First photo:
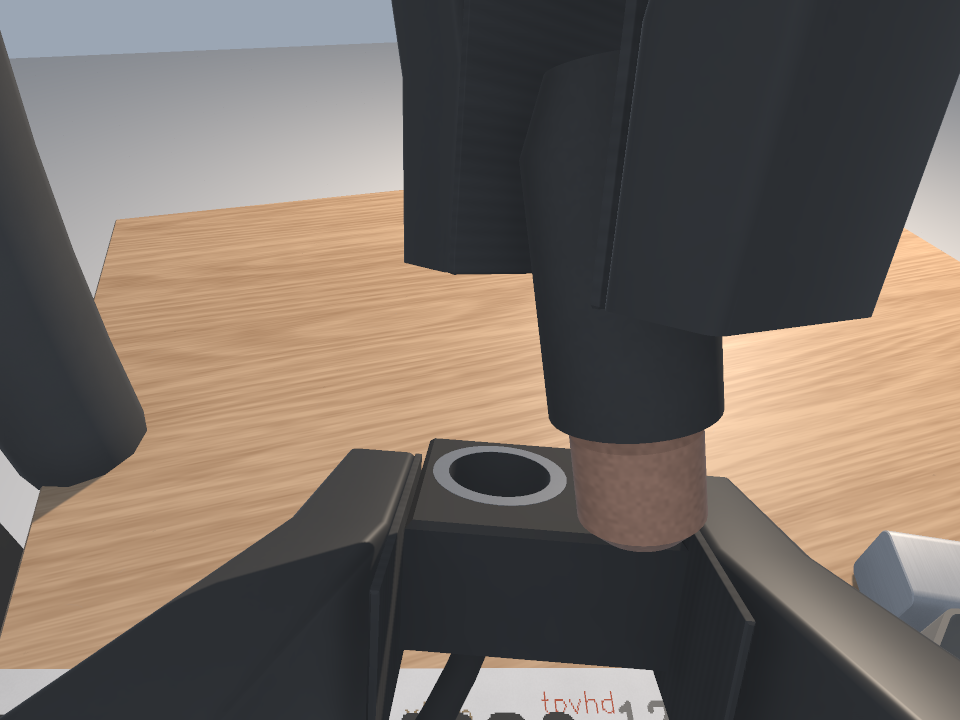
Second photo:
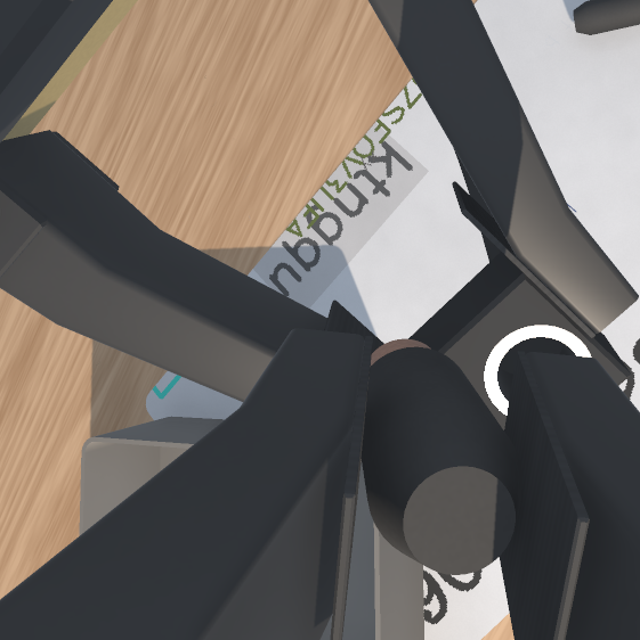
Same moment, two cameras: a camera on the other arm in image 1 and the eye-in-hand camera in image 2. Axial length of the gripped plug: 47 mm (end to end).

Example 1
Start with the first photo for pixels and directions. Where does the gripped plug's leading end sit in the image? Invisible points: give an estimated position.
[641, 526]
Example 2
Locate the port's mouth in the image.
[499, 472]
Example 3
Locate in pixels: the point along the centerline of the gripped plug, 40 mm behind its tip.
[613, 147]
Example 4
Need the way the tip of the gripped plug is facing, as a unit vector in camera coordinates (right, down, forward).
[0.14, 0.95, 0.27]
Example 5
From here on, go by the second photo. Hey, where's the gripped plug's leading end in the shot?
[401, 375]
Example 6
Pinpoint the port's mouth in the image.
[539, 375]
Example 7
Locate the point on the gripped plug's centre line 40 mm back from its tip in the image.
[446, 487]
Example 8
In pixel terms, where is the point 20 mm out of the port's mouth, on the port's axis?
[565, 439]
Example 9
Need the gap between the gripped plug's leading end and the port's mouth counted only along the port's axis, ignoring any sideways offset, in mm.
3.5 mm
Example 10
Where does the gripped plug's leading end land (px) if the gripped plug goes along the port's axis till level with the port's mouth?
[402, 366]
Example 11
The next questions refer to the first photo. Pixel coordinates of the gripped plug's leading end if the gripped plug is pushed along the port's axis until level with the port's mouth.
[637, 553]
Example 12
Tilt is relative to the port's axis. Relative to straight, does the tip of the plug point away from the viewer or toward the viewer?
away
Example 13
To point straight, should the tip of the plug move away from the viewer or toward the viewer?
toward
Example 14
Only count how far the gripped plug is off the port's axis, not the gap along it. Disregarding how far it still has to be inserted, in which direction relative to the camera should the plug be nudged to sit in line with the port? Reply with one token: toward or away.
away
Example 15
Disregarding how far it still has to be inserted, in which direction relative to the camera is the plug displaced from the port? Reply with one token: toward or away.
toward
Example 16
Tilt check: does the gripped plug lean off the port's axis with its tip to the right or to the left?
right
